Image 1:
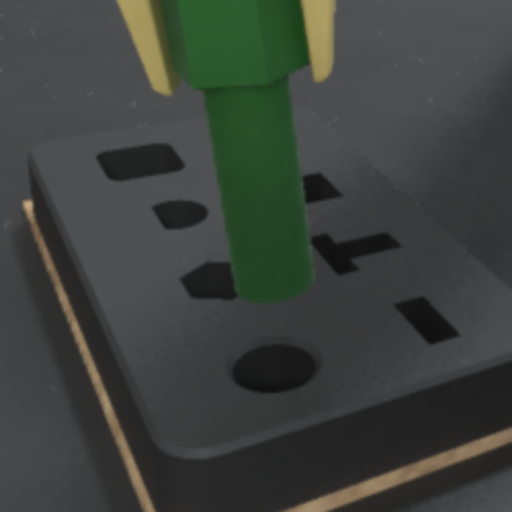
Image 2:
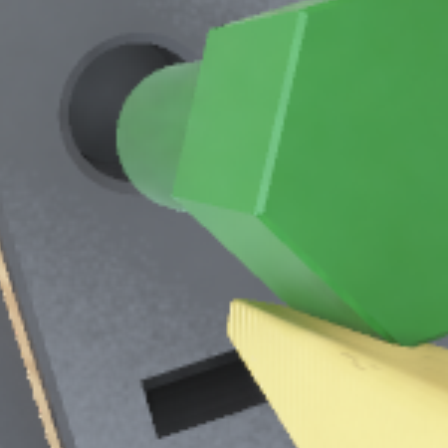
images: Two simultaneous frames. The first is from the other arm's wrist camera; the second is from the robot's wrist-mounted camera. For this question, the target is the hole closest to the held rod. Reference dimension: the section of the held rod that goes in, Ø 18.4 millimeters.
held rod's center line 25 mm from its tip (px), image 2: (241, 140)
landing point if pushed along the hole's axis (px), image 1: (275, 357)

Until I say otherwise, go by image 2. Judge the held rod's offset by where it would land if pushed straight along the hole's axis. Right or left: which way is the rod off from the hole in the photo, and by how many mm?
Right, 2.2 mm

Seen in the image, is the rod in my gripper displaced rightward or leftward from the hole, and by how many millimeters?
Rightward, 2.2 mm
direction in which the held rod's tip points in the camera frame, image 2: [-0.21, -0.03, 0.98]
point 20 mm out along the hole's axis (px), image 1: (273, 291)
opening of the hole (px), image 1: (274, 363)

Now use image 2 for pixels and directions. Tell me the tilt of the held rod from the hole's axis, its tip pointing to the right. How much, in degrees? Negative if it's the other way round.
-1
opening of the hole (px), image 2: (140, 114)
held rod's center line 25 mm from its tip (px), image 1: (260, 185)
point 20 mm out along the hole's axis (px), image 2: (169, 132)
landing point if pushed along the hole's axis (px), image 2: (155, 117)

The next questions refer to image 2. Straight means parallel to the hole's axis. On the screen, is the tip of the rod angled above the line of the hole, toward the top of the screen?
No

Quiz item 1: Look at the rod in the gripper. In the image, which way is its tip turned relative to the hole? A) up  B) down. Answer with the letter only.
B
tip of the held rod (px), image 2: (188, 137)
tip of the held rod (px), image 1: (275, 281)

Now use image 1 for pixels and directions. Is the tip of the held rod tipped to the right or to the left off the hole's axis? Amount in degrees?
7° right
